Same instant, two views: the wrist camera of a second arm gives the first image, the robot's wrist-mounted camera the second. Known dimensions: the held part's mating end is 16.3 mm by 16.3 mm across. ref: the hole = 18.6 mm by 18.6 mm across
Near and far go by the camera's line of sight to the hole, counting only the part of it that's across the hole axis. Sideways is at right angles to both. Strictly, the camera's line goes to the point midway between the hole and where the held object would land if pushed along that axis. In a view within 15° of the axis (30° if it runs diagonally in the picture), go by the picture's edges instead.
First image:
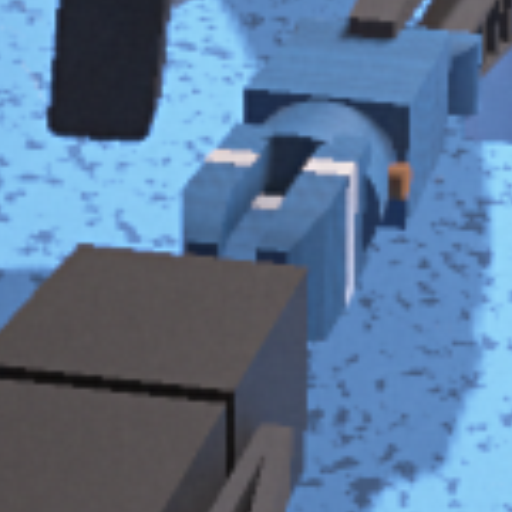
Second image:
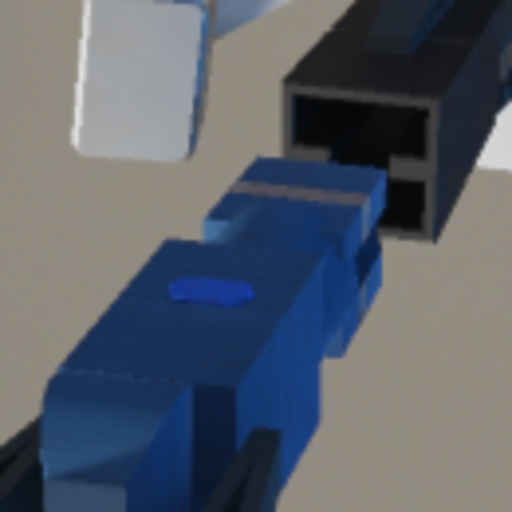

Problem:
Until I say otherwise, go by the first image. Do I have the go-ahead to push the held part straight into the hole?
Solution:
Yes. It's lined up and straight, so push it straight in.
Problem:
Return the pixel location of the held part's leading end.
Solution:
(236, 292)
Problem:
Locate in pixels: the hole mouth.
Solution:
(195, 354)
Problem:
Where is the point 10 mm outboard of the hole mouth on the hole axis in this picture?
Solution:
(232, 299)
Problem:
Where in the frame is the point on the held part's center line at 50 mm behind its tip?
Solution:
(366, 98)
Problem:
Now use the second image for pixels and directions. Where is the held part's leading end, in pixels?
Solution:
(333, 201)
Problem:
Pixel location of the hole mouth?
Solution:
(359, 164)
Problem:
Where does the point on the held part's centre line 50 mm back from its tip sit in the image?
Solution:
(172, 437)
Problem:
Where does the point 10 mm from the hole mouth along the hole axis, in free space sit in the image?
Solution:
(337, 196)
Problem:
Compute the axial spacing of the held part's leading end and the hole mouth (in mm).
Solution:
12 mm
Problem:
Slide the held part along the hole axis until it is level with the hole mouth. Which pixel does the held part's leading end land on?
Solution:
(359, 163)
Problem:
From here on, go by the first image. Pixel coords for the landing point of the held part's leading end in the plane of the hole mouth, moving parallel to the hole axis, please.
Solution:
(195, 354)
